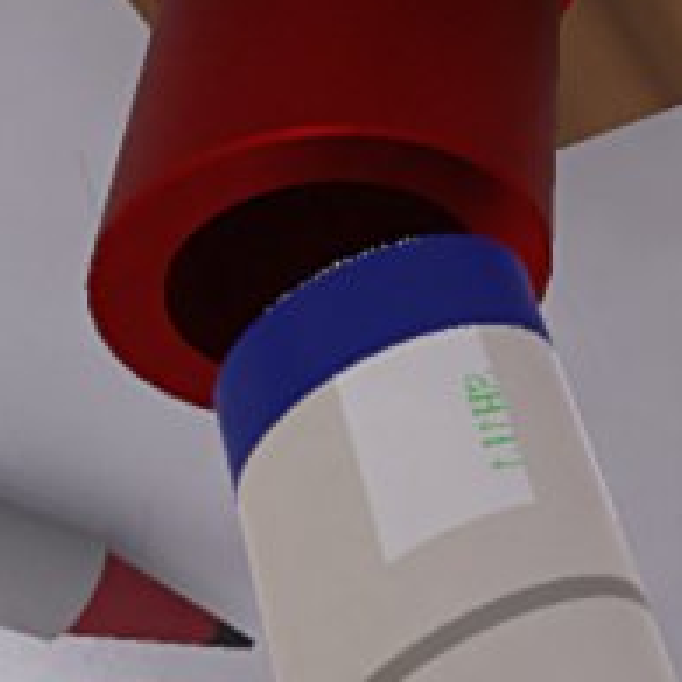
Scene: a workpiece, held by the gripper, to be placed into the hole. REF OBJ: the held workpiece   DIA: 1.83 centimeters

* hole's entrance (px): (326, 284)
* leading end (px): (375, 336)
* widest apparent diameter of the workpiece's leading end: 338 px
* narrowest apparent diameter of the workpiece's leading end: 164 px
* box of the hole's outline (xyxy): [164, 181, 482, 382]
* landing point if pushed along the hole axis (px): (387, 237)
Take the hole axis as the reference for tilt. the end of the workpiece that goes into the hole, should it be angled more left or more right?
right
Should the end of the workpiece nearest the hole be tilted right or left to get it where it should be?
right
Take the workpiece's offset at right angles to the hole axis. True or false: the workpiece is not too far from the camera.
True
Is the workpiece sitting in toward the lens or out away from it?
in
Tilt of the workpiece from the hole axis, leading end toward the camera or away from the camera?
toward
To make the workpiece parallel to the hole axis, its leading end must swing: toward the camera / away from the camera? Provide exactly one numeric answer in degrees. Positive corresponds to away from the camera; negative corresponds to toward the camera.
3
